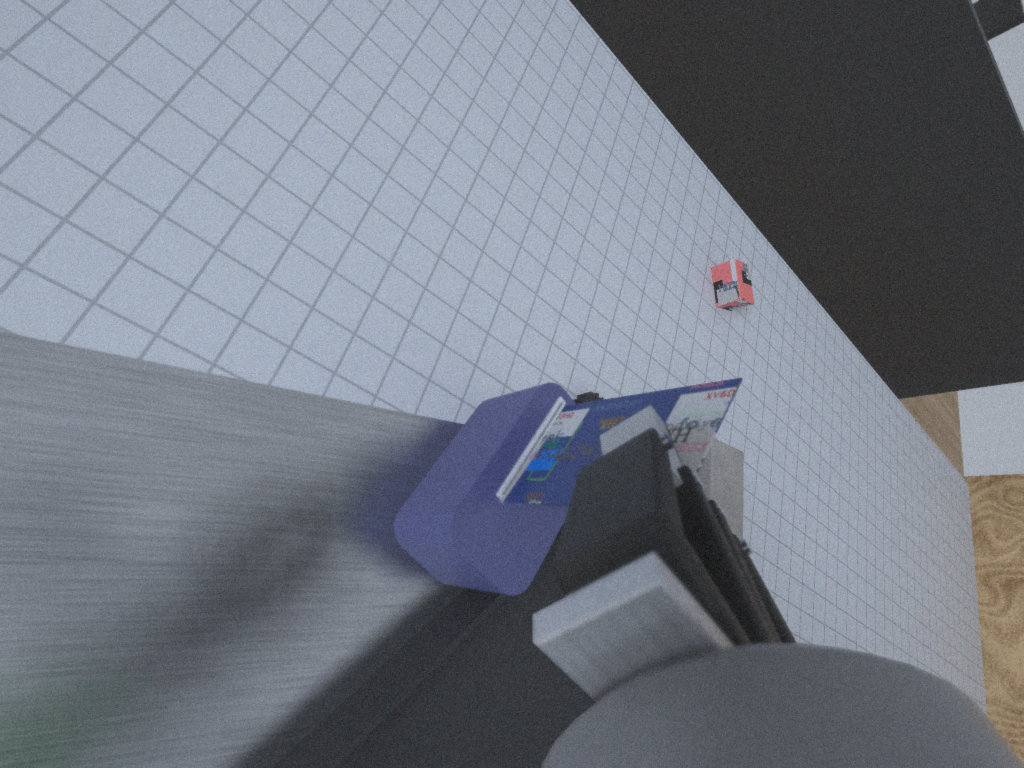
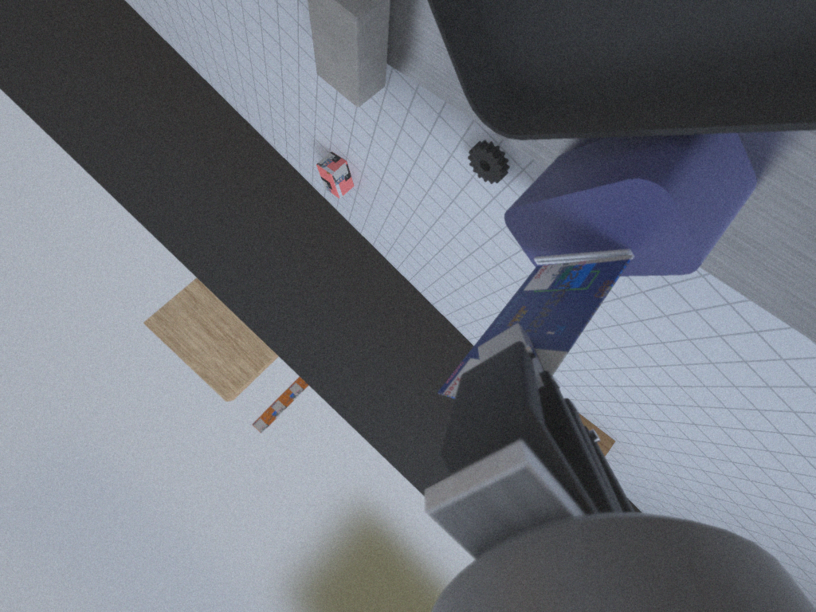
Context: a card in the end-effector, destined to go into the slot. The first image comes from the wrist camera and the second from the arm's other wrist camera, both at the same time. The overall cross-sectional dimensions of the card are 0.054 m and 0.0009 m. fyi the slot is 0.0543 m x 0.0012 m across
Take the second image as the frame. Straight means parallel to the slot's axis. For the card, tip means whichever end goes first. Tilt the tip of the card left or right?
Right
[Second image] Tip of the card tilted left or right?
Left
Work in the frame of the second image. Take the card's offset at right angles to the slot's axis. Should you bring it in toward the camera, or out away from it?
Out away from it
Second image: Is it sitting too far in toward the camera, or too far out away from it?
Too far in toward the camera
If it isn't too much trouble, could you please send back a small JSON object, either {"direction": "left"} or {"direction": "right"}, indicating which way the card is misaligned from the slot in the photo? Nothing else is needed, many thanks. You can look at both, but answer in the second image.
{"direction": "right"}
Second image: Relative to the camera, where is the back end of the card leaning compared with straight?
Toward the camera
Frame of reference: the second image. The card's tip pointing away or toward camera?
away
